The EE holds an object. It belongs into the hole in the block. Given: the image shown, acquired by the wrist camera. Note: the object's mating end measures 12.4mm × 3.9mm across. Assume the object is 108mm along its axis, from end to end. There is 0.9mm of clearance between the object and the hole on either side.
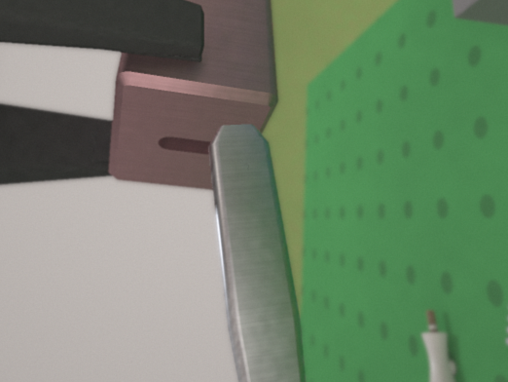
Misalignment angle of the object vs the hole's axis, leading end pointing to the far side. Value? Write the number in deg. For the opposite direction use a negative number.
-10
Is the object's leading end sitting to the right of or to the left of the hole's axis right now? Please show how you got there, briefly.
Leading end at (236, 127), hole at (188, 145)
Gap along the axis ≈ 5.4 mm
Pushed straight in, it lands at (236, 105)
Its miss has a component of 46.0 px right
Scale that way ≈ 4.54 px/mm
Offset = 46.0 / 4.54 = 10.1 mm
So: right
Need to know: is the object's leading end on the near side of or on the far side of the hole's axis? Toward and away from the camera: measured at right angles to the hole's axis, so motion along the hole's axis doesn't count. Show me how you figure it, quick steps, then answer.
Leading end at (236, 127), hole at (188, 145)
Gap along the axis ≈ 5.4 mm
Pushed straight in, it lands at (236, 105)
Its miss has a component of 41.8 px to the near side
Scale that way ≈ 2.57 px/mm
Offset = 41.8 / 2.57 = 16.3 mm
So: near side
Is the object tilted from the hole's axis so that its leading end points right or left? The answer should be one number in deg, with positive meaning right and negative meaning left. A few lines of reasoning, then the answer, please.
Leading end at (236, 127)
30 mm back along its center line: (259, 288)
If it were straight, that would be at (236, 283)
The difference has a component of 25.7 px right
At about 6.04 px/mm, that's 25.7 / 6.04 = 4.3 mm
Its back end leans asin(4.3 / 30) = 8° that way, so its leading end points left
So: -8
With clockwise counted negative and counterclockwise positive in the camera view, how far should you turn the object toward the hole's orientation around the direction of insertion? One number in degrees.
-4°
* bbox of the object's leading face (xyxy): [218, 124, 254, 130]
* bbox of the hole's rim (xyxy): [158, 136, 218, 154]
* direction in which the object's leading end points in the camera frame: [-0.14, -0.86, 0.48]
